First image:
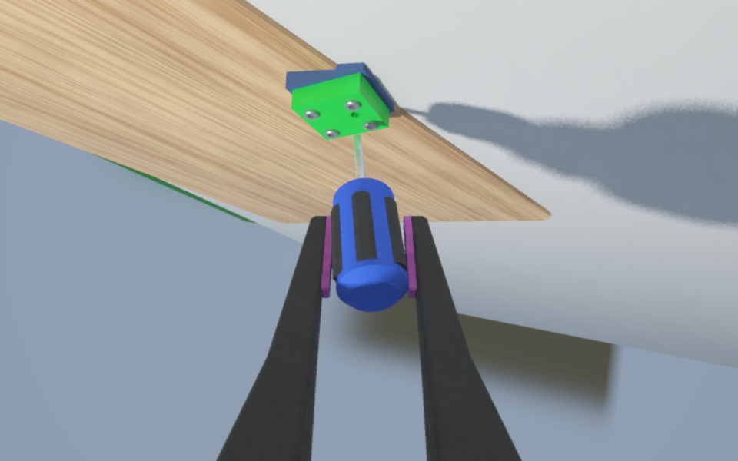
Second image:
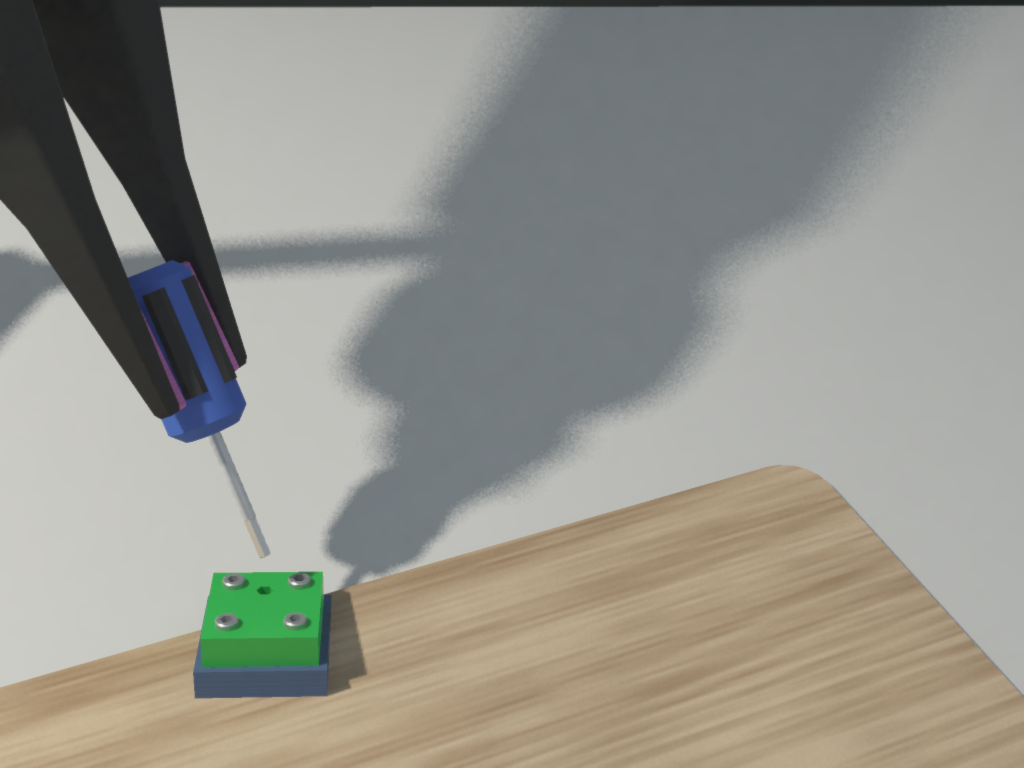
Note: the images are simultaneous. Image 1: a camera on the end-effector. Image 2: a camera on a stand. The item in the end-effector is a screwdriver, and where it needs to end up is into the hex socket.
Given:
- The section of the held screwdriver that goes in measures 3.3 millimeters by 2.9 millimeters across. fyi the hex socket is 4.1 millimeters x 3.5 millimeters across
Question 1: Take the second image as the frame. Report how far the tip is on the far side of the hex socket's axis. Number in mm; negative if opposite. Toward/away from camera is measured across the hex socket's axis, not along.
0.8

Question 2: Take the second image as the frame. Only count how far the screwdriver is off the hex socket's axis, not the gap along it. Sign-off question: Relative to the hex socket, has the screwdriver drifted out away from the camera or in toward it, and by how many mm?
Out away from the camera, 0.8 mm

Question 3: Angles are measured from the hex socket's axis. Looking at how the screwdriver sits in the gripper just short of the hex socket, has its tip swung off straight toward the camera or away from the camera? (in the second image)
Its tip has swung 20° toward the camera.

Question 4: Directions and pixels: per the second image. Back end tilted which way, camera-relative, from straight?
Away from the camera.

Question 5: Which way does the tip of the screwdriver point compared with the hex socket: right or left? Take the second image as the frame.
Right

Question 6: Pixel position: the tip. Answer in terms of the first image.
[356, 136]

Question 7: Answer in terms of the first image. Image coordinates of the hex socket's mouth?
[355, 115]

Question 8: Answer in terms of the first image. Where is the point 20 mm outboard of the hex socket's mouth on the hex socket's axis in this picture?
[353, 163]

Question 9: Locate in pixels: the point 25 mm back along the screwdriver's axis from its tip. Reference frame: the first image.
[361, 180]

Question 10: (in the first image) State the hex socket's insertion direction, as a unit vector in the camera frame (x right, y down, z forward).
[0.03, -0.96, 0.29]

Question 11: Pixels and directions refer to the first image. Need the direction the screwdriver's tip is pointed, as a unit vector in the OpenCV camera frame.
[-0.08, -0.72, 0.69]

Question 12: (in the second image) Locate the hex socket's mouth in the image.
[265, 589]

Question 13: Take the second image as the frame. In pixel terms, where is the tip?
[265, 555]

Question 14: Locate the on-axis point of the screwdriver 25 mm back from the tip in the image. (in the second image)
[225, 460]

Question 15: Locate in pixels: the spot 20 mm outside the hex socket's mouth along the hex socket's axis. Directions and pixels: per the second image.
[261, 518]

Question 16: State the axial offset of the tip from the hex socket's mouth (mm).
9.2

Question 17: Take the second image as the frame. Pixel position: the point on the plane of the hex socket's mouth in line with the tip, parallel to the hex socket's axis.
[267, 588]

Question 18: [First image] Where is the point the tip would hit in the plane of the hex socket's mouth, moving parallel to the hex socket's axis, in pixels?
[357, 115]
